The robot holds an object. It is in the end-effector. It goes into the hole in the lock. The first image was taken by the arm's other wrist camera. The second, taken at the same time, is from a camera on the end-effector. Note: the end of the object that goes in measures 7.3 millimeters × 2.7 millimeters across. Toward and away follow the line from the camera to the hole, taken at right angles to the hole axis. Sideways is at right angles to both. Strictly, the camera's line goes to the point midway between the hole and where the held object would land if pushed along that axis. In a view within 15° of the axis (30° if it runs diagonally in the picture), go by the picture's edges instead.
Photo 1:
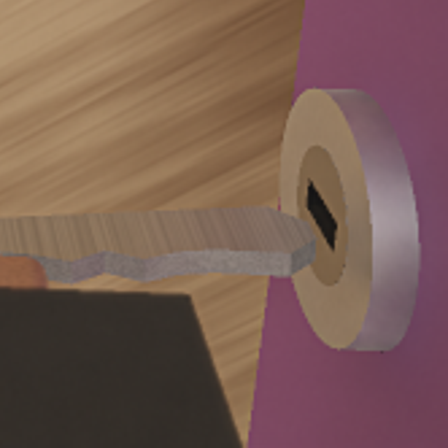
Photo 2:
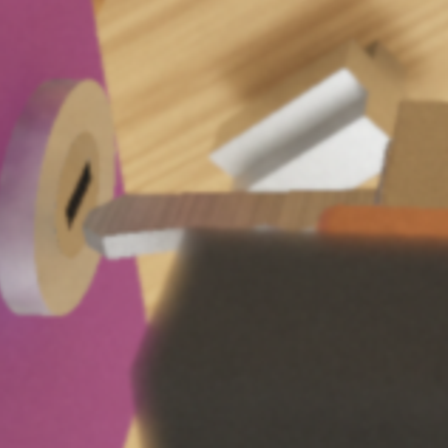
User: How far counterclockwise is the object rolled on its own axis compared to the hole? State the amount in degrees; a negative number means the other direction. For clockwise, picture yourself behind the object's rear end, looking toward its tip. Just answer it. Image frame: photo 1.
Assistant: -5
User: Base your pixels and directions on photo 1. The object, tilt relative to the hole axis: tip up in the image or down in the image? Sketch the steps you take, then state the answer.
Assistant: Tip at (311, 241)
20 mm back along its center line: (99, 250)
If it were straight, that would be at (99, 232)
The difference has a component of 18.1 px down in the image
At about 10.98 px/mm, that's 18.1 / 10.98 = 1.6 mm
Its rear end leans asin(1.6 / 20) = 5° that way, so its tip points up in the image
Final answer: Up
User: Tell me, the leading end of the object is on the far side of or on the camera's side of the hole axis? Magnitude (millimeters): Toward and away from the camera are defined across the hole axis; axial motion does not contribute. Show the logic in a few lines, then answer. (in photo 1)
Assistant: Photo 1: tip at (311, 241), hole at (321, 214)
Photo 2: tip at (87, 228), hole at (78, 193)
Let g be the gap along the axis, d the offset away from photo 1's camera, and s the offset downward in photo 1
s ≈ 2.6 mm
In photo 1 it looks 1.1 mm out along the axis: 0.94 g + 0.33 d = 1.1
In photo 2 it looks 3.4 mm across the axis (down is positive): -0.98 d - 0.18 s = 3.4
Solving: g = 2.6 mm, d = -3.9 mm
Final answer: 3.9 mm to the camera's side
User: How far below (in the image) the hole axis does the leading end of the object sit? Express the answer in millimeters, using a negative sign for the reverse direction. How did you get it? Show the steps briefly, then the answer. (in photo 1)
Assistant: Tip at (311, 241), hole at (321, 214)
Gap along the axis ≈ 2.6 mm
Pushed straight in, it lands at (339, 243)
Its miss has a component of 28.0 px down in the image
Scale that way ≈ 10.92 px/mm
Offset = 28.0 / 10.92 = 2.6 mm
Final answer: 2.6
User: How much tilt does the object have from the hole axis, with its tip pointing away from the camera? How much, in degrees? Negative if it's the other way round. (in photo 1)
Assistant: -2
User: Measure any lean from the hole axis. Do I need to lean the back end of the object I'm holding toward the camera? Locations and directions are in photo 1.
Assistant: Yes.
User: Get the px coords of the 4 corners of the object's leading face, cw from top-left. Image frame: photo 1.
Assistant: (308, 222), (316, 238), (314, 261), (306, 245)
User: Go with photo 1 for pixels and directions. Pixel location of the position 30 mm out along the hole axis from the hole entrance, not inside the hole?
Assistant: (16, 201)
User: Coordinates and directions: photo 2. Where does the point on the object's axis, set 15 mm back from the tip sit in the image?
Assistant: (225, 225)
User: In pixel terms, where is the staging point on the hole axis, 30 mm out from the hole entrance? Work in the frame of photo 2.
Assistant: (350, 201)
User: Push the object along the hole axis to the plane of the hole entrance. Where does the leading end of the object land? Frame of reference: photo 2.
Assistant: (63, 227)
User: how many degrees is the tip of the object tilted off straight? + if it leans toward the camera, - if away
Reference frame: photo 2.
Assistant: -4°
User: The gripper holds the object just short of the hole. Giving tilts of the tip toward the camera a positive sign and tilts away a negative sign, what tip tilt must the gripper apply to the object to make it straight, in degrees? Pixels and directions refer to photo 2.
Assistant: +4°
